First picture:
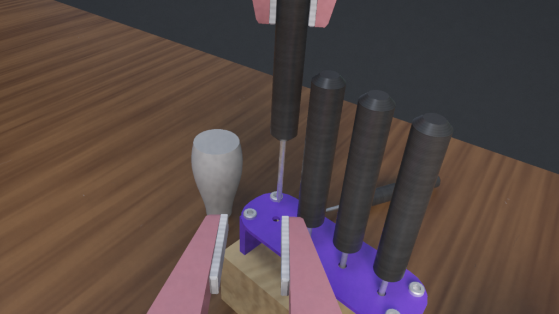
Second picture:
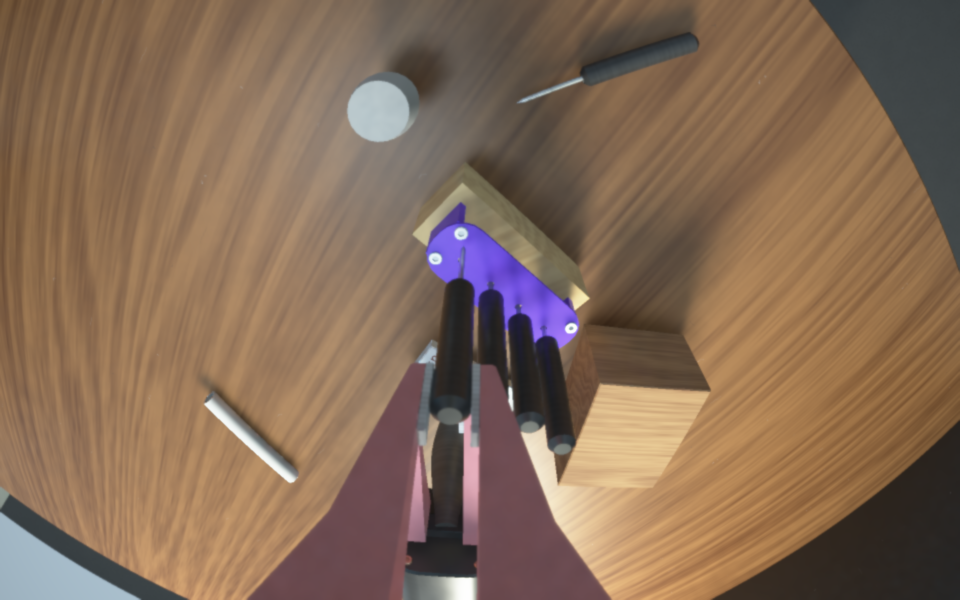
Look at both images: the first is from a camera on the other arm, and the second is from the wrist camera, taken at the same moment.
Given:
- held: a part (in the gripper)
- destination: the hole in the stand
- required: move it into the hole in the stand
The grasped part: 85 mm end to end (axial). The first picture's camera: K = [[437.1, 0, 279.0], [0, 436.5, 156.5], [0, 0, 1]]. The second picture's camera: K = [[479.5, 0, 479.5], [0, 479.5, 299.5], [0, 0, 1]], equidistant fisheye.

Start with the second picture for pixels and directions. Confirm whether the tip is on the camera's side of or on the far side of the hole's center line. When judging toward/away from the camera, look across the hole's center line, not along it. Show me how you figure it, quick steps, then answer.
The second picture: tip at (463, 245), hole at (461, 260)
The first picture: tip at (278, 202), hole at (276, 218)
Let g be the gap along the axis, d the offset away from the second picture's camera, and s the offset to the right in the second picture
s ≈ 0.3 mm
In the second picture it looks -5.3 mm out along the axis: 0.47 g + 0.88 d = -5.3
In the first picture it looks 6.1 mm out along the axis: 0.72 g - 0.69 d - 0.03 s = 6.1
Solving: g = 1.8 mm, d = -7.0 mm
Answer: camera's side
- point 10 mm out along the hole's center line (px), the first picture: (277, 198)
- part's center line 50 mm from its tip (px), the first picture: (287, 83)
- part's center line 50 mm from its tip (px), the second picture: (456, 325)
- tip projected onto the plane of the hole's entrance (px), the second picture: (463, 243)
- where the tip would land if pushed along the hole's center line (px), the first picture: (278, 206)
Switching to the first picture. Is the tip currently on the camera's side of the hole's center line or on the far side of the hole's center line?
far side
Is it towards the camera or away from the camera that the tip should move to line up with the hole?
towards
